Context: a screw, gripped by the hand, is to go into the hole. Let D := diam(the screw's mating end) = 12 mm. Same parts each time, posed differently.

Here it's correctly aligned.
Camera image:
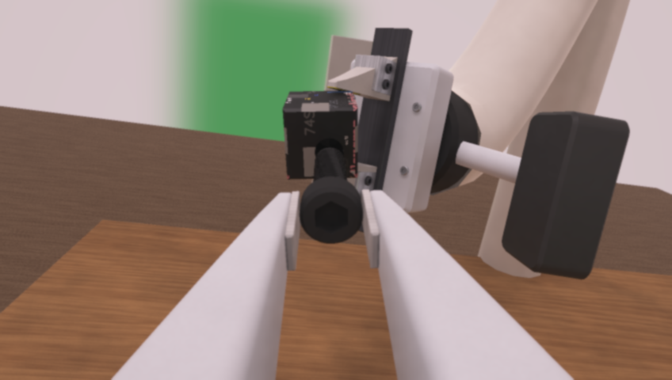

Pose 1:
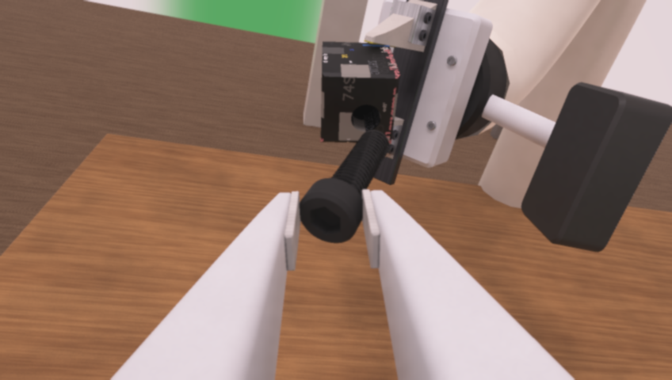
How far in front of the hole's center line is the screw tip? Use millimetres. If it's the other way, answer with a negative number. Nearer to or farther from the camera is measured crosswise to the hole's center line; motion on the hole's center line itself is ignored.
-2
